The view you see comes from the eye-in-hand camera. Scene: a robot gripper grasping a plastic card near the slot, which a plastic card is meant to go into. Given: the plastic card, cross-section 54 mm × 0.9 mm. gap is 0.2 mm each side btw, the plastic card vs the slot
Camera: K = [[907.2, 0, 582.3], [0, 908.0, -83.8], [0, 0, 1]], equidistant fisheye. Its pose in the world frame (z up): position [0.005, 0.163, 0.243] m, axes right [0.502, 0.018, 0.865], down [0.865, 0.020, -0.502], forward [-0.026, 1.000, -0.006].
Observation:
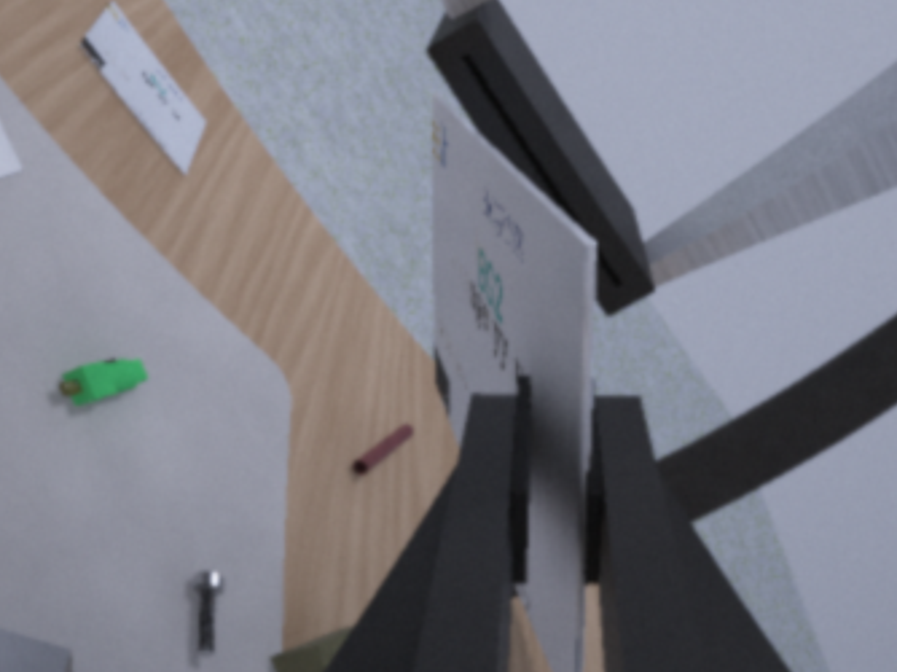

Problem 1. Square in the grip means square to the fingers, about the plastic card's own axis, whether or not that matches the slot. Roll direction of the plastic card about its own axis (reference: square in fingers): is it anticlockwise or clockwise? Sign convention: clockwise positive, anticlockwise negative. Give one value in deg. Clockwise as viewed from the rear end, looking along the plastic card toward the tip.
0

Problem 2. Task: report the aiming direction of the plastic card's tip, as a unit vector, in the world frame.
[-0.13, 0.95, -0.29]

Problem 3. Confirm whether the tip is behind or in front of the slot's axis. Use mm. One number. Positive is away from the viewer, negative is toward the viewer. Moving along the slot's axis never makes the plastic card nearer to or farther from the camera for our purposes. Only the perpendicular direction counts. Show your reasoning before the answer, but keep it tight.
Tip at (434, 244), slot at (545, 178)
Gap along the axis ≈ 12.5 mm
Pushed straight in, it lands at (441, 215)
Its miss has a component of 48.8 px away from the viewer
Scale that way ≈ 4.89 px/mm
Offset = 48.8 / 4.89 = 10.0 mm
Answer: +10.0

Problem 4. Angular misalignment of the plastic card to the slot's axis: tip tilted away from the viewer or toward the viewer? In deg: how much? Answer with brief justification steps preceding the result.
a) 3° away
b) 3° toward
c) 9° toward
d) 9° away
Tip at (434, 244)
50 mm back along its center line: (495, 362)
If it were straight, that would be at (396, 412)
The difference has a component of 52.1 px toward the viewer
At about 6.32 px/mm, that's 52.1 / 6.32 = 8.2 mm
Its rear end leans asin(8.2 / 50) = 9° that way, so its tip points away from the viewer
Answer: d

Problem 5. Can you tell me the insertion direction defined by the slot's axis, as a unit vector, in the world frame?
[-0.13, 0.99, 0.00]

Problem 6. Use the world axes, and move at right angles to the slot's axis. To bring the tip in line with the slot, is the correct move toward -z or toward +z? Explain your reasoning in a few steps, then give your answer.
Move to the right ≈ 18.4 mm, along [0.60, 0.08, 0.80]
Move away from the viewer ≈ -10.0 mm, along [0.79, 0.10, -0.60]
z: 18.4 × 0.8 + -10.0 × -0.6 = 20.7 mm
Answer: +z

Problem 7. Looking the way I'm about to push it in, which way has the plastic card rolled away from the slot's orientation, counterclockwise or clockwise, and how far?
Clockwise, 34°.

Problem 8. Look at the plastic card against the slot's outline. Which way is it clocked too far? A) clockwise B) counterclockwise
A

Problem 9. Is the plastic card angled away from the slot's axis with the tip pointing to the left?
yes

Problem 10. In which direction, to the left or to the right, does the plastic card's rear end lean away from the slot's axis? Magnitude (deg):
right, 13°

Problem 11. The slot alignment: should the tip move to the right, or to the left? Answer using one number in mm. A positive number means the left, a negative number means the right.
-18.4

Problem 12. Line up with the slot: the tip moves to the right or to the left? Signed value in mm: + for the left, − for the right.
-18.4

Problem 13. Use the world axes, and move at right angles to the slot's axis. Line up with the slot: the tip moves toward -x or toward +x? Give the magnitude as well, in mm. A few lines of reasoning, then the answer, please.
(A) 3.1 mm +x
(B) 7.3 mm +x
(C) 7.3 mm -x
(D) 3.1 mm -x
Move to the right ≈ 18.4 mm, along [0.60, 0.08, 0.80]
Move away from the viewer ≈ -10.0 mm, along [0.79, 0.10, -0.60]
x: 18.4 × 0.6 + -10.0 × 0.79 = 3.1 mm
Answer: A

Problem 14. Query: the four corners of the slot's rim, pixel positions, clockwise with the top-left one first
(465, 63), (471, 60), (619, 281), (614, 284)

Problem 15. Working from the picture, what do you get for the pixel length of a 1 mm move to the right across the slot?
5.4

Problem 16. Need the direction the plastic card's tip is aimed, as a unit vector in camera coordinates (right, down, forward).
[-0.30, 0.05, 0.95]
